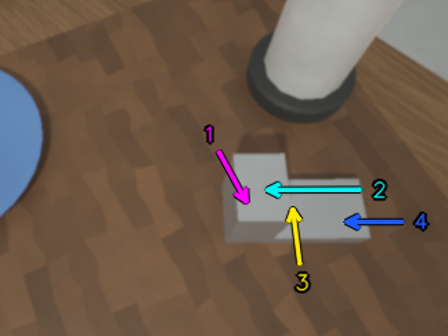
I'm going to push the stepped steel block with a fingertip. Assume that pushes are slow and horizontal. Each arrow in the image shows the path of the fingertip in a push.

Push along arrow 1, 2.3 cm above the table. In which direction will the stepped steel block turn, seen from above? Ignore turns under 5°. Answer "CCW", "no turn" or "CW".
CCW

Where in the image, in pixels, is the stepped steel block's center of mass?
[273, 204]

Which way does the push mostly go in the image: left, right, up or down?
down

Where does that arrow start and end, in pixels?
From [218, 152] to [246, 201]
